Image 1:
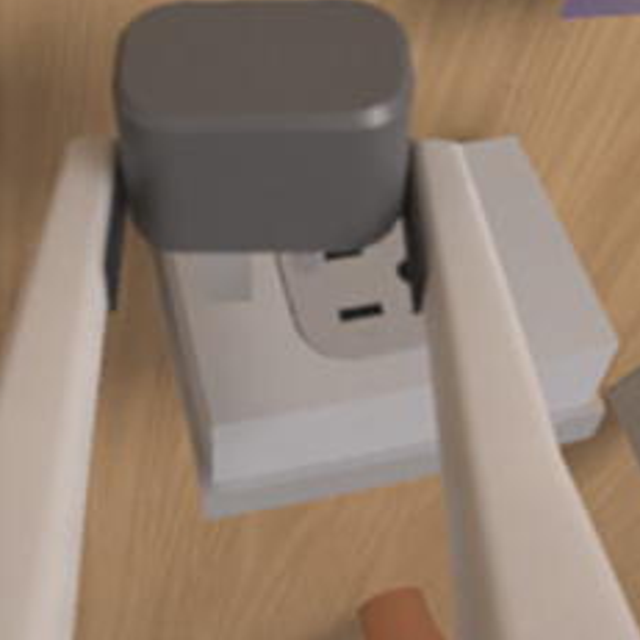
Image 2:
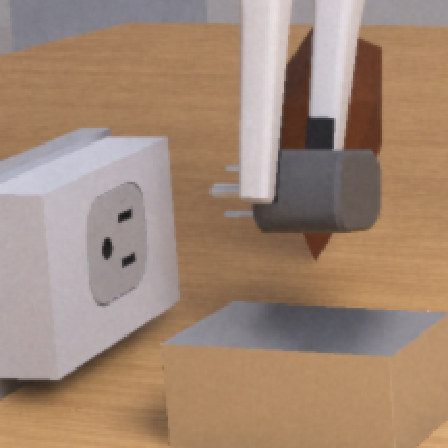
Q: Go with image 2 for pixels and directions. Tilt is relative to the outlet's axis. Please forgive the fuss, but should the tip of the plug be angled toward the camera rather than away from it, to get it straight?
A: No
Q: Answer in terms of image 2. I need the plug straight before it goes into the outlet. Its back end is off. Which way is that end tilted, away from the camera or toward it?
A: Away from the camera.
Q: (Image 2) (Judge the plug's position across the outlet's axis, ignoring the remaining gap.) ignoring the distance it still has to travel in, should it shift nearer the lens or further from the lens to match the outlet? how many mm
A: nearer the lens, 19.2 mm
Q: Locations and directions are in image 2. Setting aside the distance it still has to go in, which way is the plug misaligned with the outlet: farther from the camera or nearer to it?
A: Farther
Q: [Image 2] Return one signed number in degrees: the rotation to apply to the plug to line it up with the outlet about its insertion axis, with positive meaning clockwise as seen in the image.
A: -13
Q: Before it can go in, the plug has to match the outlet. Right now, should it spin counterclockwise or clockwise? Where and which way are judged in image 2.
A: counterclockwise
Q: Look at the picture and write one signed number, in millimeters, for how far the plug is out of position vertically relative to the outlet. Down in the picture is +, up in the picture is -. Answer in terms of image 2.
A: -14.6 mm
